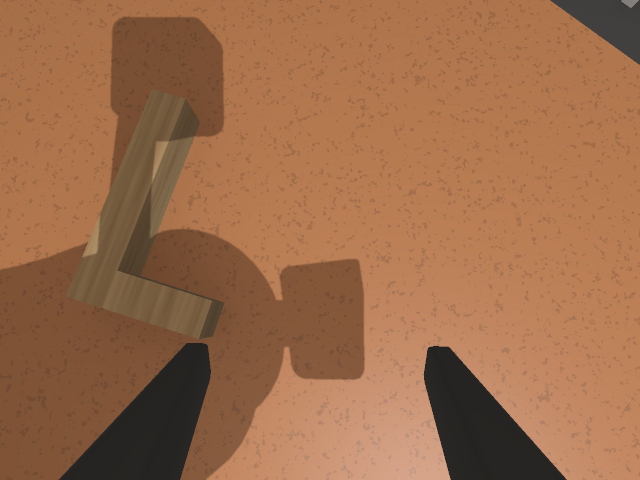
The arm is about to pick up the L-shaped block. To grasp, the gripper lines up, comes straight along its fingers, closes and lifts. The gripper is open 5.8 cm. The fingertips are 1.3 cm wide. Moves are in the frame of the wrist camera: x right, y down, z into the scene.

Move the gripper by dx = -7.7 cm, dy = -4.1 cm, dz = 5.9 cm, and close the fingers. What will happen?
It's held firmly, and lifts cleanly.

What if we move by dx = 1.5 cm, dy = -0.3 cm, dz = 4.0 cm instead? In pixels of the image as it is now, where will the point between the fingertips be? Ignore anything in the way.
(359, 321)

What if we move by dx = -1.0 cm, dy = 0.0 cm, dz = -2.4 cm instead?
(270, 393)

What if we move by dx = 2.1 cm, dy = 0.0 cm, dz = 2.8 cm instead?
(379, 336)

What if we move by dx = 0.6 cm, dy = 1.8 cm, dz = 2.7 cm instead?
(335, 391)

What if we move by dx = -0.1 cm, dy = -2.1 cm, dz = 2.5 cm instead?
(313, 273)

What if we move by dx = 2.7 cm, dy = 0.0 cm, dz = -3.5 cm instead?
(462, 414)

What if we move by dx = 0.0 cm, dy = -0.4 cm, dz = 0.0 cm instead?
(317, 347)
